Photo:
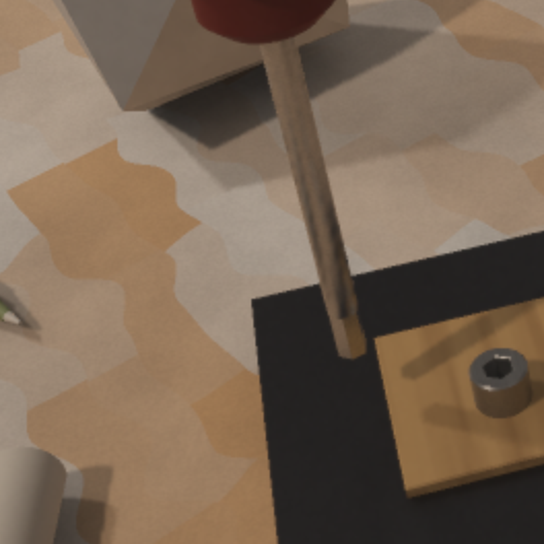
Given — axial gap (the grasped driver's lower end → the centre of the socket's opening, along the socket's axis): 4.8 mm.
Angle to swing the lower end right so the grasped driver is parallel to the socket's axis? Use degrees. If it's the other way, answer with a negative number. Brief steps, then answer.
Lower end at (353,350)
50 mm back along its center line: (296,117)
If it were straight, that would be at (292,121)
The difference has a component of 4.5 px right
At about 6.43 px/mm, that's 4.5 / 6.43 = 0.7 mm
Its back end leans asin(0.7 / 50) = 1° that way, so its lower end points left
Final answer: 1
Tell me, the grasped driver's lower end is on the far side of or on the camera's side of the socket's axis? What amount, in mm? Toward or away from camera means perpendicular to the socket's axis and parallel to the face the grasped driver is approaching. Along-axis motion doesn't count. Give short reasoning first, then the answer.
Lower end at (353,350), socket at (498,367)
Gap along the axis ≈ 4.8 mm
Pushed straight in, it lands at (358,369)
Its miss has a component of 29.3 px away from the camera
Scale that way ≈ 3.87 px/mm
Offset = 29.3 / 3.87 = 7.6 mm
Final answer: far side, 7.6 mm
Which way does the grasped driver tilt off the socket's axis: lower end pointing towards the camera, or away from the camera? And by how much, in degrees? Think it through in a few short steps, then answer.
If it were straight, the grasped driver would be seen about 48° from end-on
It's seen about 49° from end-on
Its back end leans 49 - 48 = 1° away from the camera, so its lower end points towards the camera
Final answer: towards, 1°
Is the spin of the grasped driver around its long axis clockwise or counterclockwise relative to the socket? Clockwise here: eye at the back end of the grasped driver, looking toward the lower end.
clockwise
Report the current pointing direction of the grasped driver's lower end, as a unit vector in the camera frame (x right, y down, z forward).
[0.10, 0.79, 0.60]
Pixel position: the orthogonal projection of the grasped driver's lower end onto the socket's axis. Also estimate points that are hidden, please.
(494,347)
